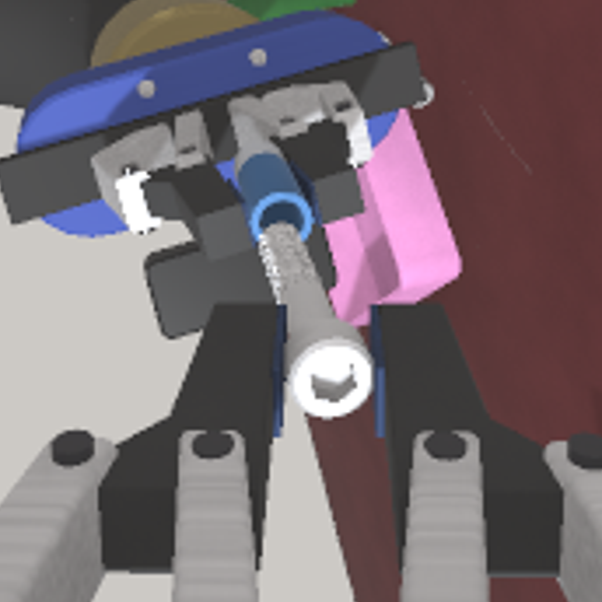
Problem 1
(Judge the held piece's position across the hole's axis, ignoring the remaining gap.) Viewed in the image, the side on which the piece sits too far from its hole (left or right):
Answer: Left

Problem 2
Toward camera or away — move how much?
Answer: 3 mm away from the camera.

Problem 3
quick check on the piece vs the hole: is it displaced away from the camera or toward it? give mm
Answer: toward the camera, 3 mm

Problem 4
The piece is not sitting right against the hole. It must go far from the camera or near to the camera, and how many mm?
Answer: Far from the camera, by 3 mm.

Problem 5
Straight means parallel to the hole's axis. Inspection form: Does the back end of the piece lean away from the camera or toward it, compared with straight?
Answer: The back end leans 3.0° away from the camera.

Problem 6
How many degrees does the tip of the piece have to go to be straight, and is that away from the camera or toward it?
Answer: 3.0°, away from the camera
